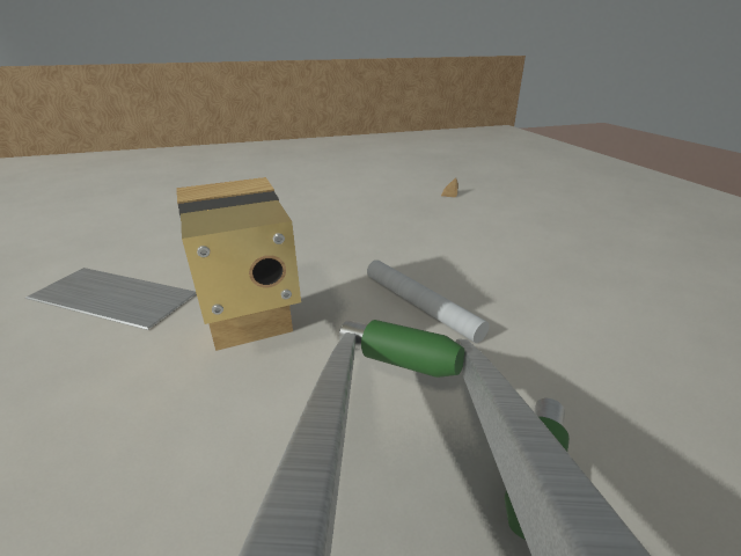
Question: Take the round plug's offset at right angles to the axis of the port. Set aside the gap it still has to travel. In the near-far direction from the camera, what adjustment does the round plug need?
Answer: Move it nearer the camera.
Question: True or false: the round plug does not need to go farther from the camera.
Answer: True
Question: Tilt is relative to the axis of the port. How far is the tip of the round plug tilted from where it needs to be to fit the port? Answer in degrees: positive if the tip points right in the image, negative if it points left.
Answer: -36°
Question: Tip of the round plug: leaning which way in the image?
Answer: Left
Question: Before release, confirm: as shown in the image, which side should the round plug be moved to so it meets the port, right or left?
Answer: Left
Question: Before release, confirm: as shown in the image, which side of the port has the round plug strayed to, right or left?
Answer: Right
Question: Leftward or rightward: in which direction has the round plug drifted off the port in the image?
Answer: Rightward
